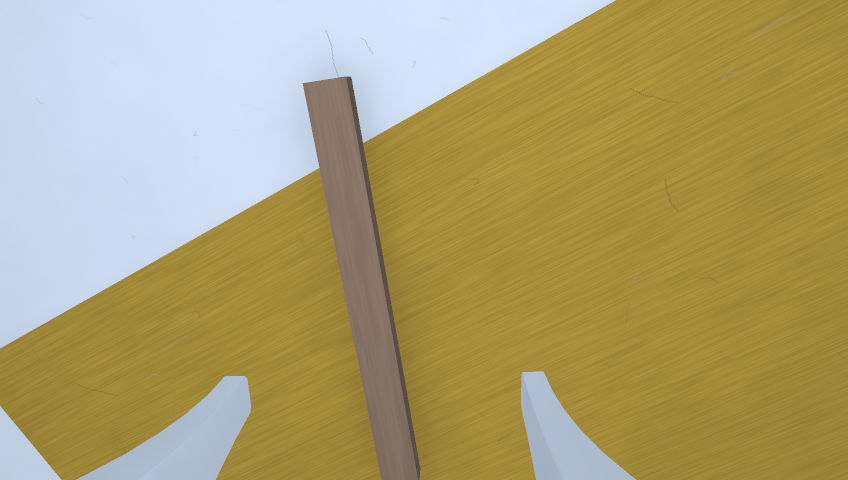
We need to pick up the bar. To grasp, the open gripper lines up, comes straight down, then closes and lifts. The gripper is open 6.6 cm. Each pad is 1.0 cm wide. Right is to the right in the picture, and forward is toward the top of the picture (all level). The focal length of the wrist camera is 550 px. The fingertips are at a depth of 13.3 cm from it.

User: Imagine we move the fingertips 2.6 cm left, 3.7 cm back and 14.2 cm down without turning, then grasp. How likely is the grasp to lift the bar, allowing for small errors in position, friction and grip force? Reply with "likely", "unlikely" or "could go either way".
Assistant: could go either way

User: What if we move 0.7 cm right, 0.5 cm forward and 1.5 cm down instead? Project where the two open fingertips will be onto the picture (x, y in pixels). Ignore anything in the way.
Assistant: [293, 346] and [541, 341]

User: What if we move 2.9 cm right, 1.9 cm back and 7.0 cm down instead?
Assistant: [395, 338] and [574, 335]
